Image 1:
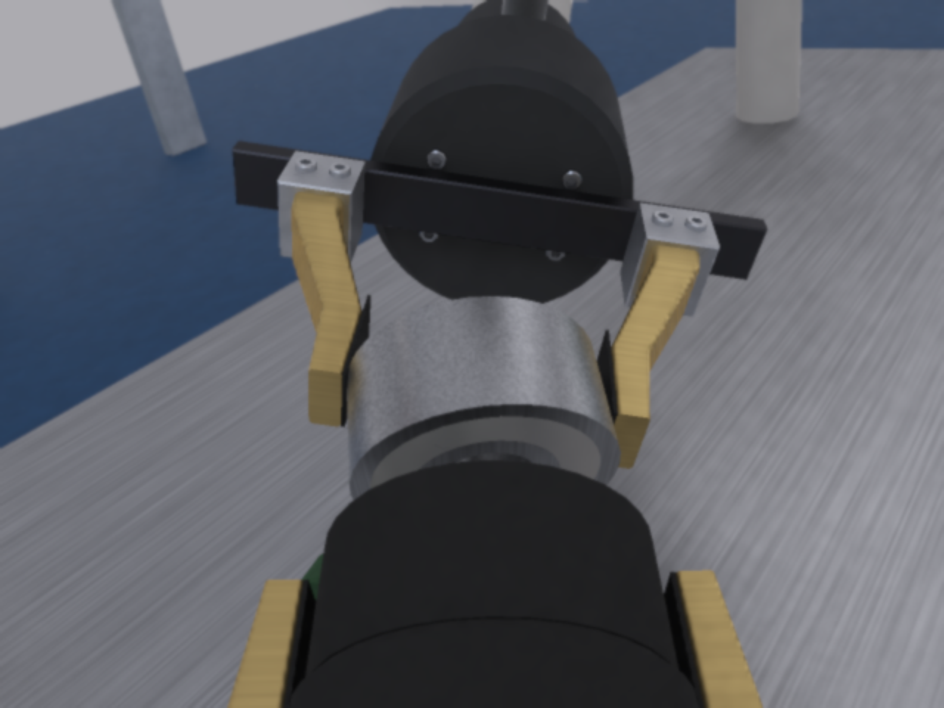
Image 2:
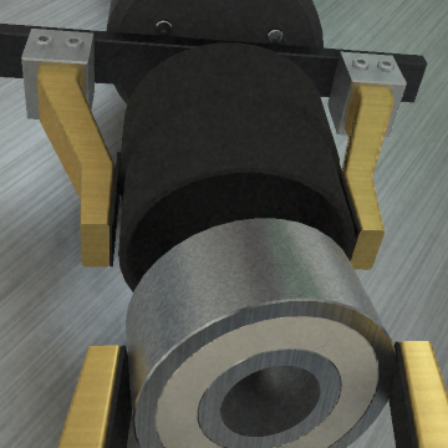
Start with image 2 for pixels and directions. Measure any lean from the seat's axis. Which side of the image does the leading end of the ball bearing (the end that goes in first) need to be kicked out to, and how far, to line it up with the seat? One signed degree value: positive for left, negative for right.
-8°
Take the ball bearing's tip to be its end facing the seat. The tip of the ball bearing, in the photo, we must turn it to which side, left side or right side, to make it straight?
right
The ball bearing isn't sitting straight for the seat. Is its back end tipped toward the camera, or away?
Toward
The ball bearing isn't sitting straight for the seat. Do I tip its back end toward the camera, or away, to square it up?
Away
